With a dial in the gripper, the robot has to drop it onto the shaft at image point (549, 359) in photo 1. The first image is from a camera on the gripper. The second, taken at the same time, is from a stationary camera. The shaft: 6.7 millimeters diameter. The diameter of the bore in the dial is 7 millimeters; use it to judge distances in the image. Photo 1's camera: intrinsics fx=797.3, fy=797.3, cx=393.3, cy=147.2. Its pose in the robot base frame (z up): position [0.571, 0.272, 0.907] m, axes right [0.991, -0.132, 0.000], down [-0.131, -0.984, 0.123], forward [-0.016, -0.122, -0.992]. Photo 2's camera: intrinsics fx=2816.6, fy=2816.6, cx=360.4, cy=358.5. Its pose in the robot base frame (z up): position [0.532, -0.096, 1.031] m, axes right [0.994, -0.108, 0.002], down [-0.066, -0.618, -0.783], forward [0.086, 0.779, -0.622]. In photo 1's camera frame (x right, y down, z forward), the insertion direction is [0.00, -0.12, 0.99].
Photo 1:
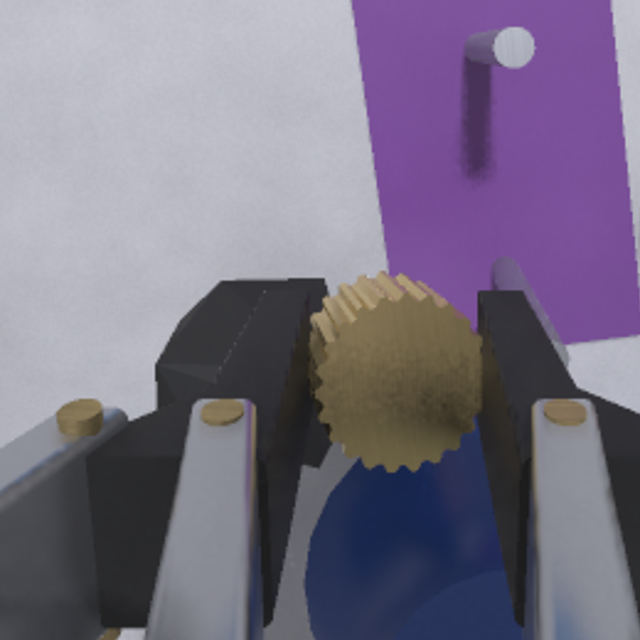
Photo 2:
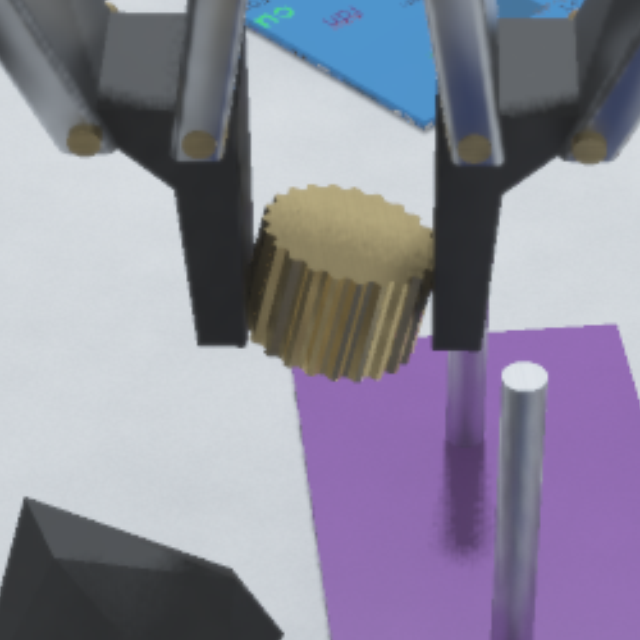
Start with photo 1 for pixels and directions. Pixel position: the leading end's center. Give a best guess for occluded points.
[380, 350]
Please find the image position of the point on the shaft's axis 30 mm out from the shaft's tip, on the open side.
[593, 446]
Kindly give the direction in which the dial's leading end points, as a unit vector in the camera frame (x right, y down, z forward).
[-0.22, -0.04, 0.97]
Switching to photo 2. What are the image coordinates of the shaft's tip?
[524, 376]
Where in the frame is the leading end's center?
[326, 328]
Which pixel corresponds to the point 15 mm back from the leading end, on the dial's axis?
[349, 242]
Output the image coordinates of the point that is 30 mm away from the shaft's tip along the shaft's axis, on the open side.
[532, 206]
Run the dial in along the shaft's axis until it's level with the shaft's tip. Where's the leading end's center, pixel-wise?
[326, 357]
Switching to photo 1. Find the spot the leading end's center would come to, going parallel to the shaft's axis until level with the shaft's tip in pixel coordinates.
[381, 338]
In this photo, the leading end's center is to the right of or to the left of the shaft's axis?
Left
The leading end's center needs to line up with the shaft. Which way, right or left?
Right
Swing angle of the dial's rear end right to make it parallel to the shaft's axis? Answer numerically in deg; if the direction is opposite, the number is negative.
-14
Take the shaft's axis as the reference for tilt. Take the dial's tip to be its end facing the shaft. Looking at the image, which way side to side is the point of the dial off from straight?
Left
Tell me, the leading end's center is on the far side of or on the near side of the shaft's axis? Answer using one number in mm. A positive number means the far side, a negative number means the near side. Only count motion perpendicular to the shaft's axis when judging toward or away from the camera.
-10.3
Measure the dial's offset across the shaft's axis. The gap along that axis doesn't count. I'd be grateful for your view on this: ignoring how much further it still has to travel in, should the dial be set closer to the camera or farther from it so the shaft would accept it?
farther
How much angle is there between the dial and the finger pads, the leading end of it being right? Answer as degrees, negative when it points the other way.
-13
